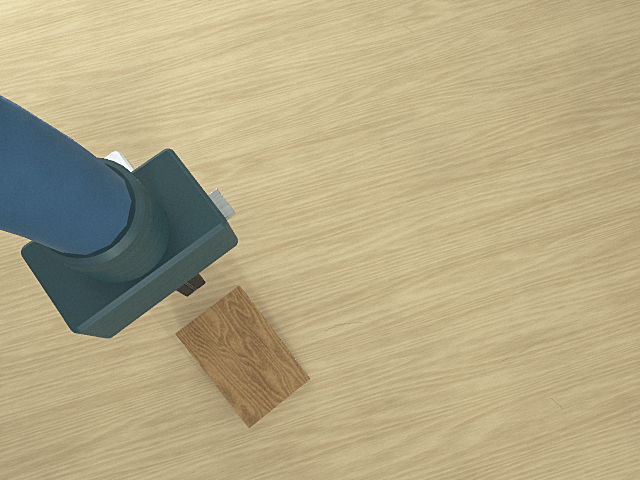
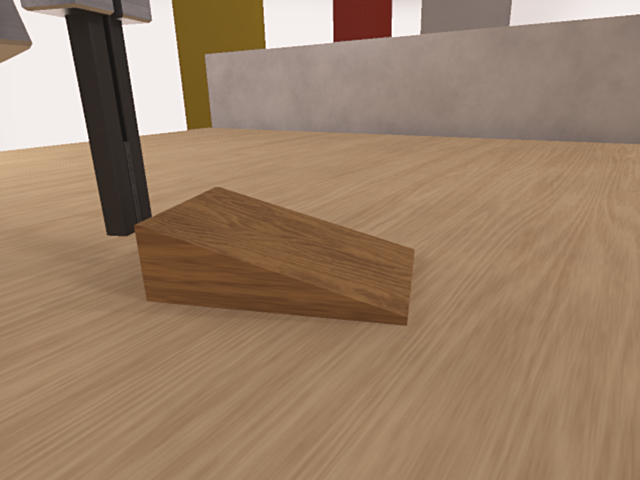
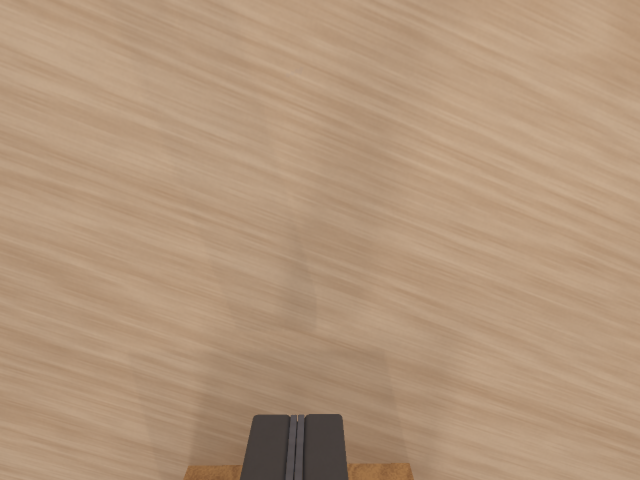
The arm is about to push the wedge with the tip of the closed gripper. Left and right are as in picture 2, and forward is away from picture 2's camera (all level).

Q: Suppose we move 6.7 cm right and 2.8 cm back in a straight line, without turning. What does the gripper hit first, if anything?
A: The wedge
